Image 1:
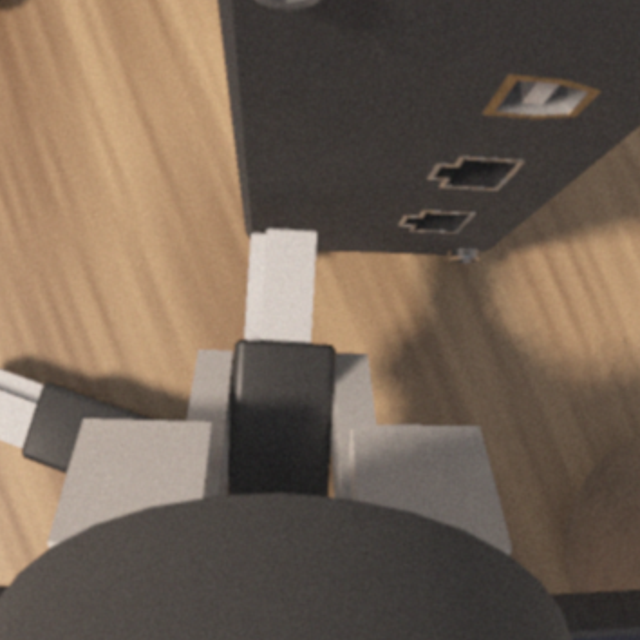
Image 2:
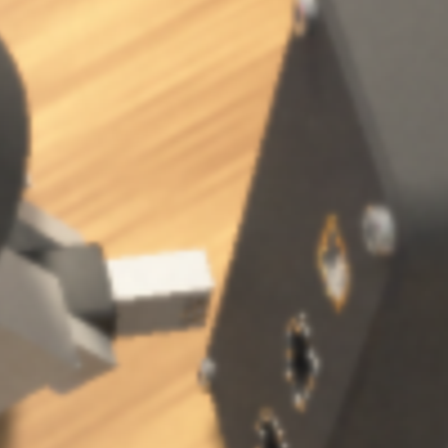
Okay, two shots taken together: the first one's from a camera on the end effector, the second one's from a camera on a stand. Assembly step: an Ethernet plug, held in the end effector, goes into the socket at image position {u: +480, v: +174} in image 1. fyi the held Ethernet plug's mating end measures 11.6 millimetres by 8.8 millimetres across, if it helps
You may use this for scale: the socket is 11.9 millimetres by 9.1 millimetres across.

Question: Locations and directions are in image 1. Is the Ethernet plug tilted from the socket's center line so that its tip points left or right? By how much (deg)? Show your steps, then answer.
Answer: Tip at (291, 238)
30 mm back along its center line: (279, 455)
If it were straight, that would be at (287, 455)
The difference has a component of 7.9 px left
At about 7.28 px/mm, that's 7.9 / 7.28 = 1.1 mm
Its rear end leans asin(1.1 / 30) = 2° that way, so its tip points right
Final answer: 2° right

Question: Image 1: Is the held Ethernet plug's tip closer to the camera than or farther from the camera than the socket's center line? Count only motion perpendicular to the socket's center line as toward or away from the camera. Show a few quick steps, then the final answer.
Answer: Image 1: tip at (291, 238), socket at (480, 174)
Image 2: tip at (205, 289), socket at (301, 365)
Let g be the gap along the axis, d the offset away from image 1's camera, and s the offset to the right in image 1
s ≈ -25.0 mm
In image 1 it looks 8.2 mm out along the axis: 0.96 g + 0.29 d + 0.04 s = 8.2
In image 2 it looks -13.3 mm across the axis (down is positive): 0.57 d + 0.82 s = -13.3
Solving: g = 5.8 mm, d = 12.6 mm
Final answer: farther

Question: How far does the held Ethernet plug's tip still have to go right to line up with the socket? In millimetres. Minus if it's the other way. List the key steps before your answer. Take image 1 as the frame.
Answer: Tip at (291, 238), socket at (480, 174)
Gap along the axis ≈ 5.7 mm
Pushed straight in, it lands at (292, 199)
Its miss has a component of 188.2 px left
Scale that way ≈ 7.52 px/mm
Offset = 188.2 / 7.52 = 25.0 mm
Final answer: 25.0
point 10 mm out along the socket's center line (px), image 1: (481, 251)
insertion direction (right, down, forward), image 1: [0.02, -1.00, 0.08]
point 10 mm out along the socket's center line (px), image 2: (231, 376)
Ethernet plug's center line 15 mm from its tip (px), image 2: (106, 301)
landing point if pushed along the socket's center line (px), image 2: (242, 283)

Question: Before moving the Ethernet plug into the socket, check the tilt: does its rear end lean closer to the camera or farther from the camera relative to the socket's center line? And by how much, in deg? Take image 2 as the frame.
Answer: 2° farther
